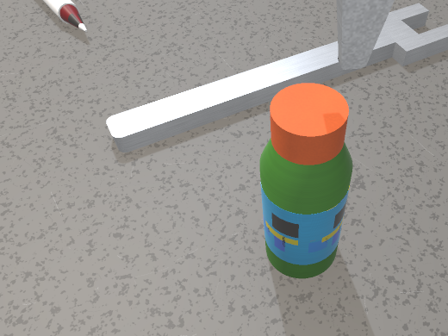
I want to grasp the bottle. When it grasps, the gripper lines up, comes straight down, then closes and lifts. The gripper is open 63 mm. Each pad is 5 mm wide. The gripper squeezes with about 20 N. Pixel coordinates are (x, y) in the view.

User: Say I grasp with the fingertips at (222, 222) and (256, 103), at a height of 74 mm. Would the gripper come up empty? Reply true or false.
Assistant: true
